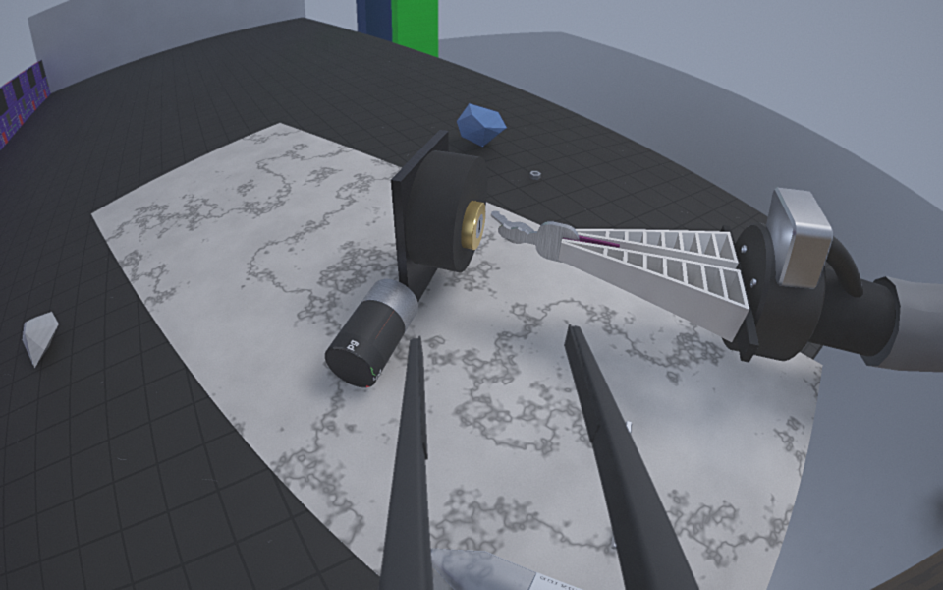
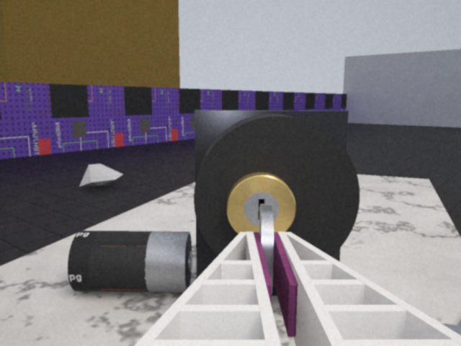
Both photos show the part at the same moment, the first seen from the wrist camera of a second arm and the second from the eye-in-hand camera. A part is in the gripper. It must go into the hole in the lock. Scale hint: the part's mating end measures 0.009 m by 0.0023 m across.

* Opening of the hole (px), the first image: (479, 226)
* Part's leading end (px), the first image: (498, 229)
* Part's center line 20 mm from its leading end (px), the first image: (530, 236)
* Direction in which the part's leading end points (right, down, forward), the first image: [-0.94, -0.24, 0.26]
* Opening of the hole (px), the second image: (261, 209)
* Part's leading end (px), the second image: (262, 215)
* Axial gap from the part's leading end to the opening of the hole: 12.1 mm
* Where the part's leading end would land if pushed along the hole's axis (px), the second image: (259, 207)
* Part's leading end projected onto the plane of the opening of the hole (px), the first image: (479, 225)
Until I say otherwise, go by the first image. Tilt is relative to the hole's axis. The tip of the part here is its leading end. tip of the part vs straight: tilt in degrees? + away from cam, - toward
+4°
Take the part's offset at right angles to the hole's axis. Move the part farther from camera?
Yes
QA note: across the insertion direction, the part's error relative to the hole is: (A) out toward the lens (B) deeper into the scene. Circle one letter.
A
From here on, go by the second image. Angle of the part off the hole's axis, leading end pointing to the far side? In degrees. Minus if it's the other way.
2
